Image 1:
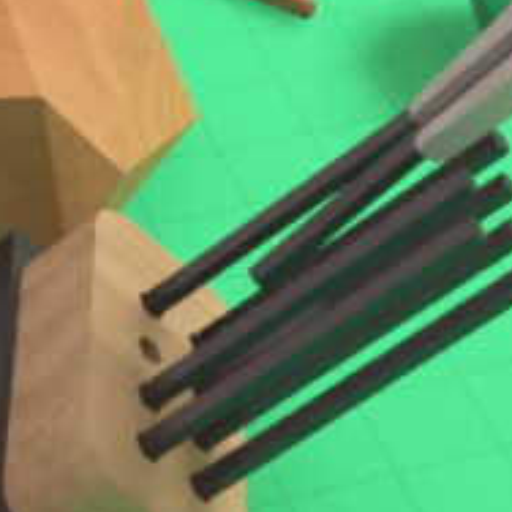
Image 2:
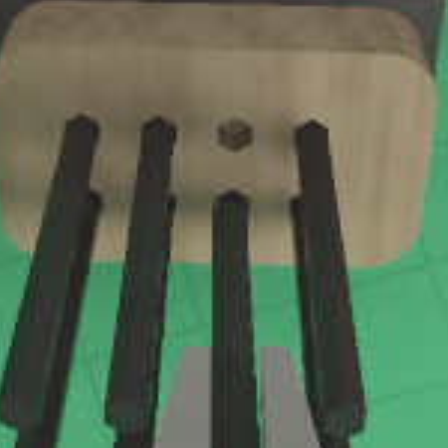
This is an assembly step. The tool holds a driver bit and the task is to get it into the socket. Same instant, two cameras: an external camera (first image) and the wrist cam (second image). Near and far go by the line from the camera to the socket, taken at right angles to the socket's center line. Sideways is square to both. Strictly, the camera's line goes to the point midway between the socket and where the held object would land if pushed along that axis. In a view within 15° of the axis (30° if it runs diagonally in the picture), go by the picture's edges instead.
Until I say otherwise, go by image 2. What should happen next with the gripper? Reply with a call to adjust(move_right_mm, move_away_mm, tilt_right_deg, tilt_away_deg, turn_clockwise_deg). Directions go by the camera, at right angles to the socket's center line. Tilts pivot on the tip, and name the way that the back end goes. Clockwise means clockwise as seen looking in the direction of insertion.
adjust(0.7, 0.1, -1, 5, 2)
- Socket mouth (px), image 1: (150, 350)
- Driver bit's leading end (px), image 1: (258, 279)
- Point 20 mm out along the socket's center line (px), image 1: (258, 275)
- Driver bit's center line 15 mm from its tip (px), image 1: (337, 213)
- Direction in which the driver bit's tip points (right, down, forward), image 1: [-0.71, 0.53, 0.46]
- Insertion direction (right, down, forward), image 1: [-0.77, 0.48, 0.42]
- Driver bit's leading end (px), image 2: (228, 216)
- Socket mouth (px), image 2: (234, 135)
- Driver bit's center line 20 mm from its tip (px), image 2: (231, 307)
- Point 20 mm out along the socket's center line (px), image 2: (235, 217)
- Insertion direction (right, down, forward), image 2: [0.02, -0.58, 0.82]
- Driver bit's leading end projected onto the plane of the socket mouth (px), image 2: (229, 134)
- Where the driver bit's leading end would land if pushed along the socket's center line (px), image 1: (149, 353)

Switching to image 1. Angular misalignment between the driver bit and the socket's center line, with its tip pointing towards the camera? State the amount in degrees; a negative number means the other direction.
-2

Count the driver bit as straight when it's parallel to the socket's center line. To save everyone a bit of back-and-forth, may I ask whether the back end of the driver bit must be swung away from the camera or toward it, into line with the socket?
Away
